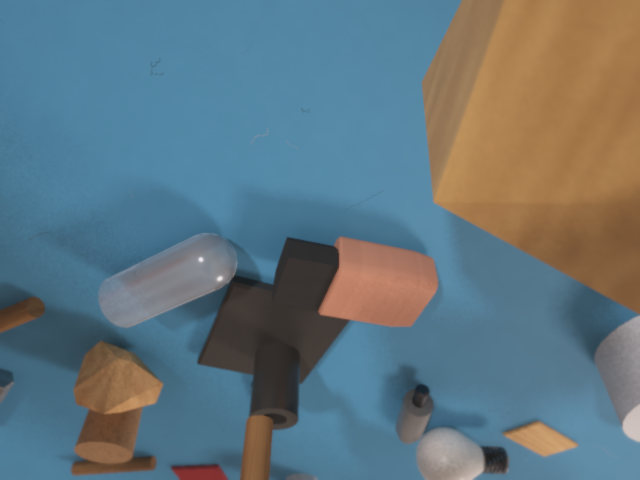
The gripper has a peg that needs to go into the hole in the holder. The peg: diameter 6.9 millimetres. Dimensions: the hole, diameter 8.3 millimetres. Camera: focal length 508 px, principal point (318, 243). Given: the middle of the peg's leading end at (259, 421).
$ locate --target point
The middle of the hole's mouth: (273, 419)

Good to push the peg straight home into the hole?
Not yet. Move the peg 0.4 cm to the right and 3.3 cm away from the viewer. Then slide it straight in.
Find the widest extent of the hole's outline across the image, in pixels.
25 px
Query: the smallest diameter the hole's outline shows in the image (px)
11 px
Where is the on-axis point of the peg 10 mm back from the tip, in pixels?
(256, 460)
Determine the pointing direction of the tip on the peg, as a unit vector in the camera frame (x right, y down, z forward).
[0.01, -0.71, 0.70]
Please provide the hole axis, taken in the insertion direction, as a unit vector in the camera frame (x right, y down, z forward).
[0.00, -0.73, 0.69]
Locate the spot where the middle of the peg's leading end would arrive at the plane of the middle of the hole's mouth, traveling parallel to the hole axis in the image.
(264, 368)
